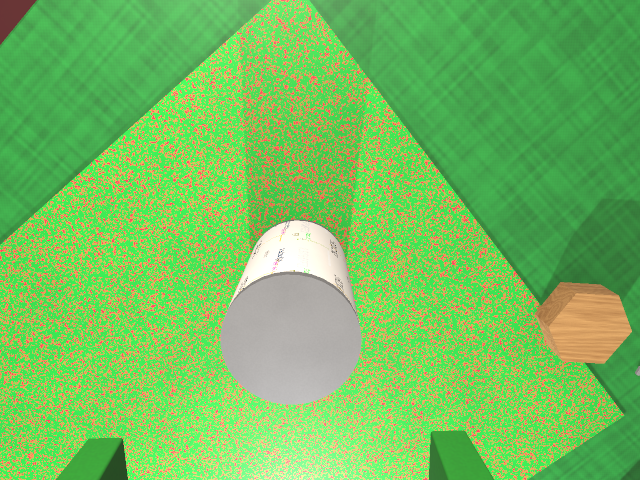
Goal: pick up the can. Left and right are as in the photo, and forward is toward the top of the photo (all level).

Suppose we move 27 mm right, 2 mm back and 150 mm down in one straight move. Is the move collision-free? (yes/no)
no

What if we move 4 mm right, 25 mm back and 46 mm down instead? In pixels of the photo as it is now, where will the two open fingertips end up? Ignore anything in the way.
(192, 443) and (407, 439)

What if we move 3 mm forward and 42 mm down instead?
(172, 375) and (401, 370)

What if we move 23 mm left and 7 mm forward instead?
(27, 447) and (335, 440)

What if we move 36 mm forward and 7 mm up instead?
(100, 346) and (445, 339)

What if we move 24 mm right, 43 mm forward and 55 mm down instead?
(248, 242) and (473, 238)
